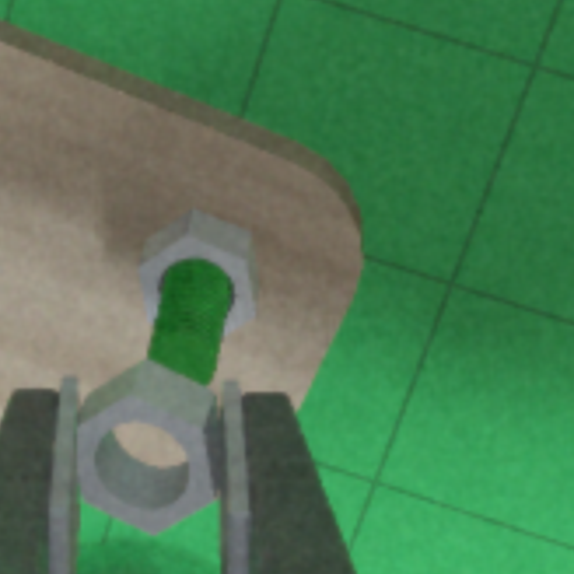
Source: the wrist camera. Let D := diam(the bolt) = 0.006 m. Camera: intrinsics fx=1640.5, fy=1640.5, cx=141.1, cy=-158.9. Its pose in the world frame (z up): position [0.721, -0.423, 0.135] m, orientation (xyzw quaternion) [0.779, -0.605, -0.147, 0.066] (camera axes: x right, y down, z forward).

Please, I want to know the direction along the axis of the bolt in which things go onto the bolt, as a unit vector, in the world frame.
[0.00, 0.00, -1.00]

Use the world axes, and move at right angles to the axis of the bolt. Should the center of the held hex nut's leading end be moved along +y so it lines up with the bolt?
no

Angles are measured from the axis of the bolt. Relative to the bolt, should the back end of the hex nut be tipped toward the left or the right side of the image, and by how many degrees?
Toward the right side, 5 degrees

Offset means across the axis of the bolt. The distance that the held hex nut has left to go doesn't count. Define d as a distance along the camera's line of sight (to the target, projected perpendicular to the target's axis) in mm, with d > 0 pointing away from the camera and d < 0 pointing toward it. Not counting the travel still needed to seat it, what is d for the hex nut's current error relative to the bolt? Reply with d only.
-3.8

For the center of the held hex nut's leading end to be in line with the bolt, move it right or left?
right

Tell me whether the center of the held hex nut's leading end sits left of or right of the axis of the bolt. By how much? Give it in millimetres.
0.7 mm left

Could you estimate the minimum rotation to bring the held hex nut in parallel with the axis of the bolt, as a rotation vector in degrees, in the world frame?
[5, -2, 0]
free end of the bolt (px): (180, 365)
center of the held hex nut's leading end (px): (157, 424)
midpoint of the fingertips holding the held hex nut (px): (149, 454)
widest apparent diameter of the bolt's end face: 71 px
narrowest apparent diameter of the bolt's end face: 61 px
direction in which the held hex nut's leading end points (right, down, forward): [0.22, -0.23, 0.95]
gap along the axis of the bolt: 13.3 mm
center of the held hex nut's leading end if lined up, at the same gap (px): (157, 470)
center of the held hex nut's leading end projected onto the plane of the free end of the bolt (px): (180, 323)
